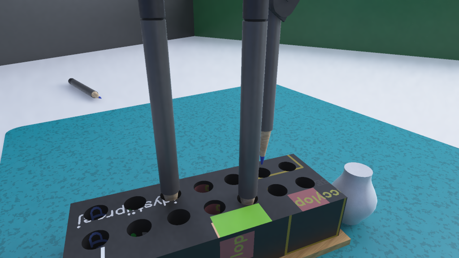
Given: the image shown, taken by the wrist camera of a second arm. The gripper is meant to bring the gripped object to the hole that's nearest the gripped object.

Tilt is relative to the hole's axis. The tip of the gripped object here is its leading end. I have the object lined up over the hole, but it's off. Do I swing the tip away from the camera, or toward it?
Away from the camera.
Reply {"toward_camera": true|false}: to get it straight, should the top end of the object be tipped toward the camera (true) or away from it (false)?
{"toward_camera": true}
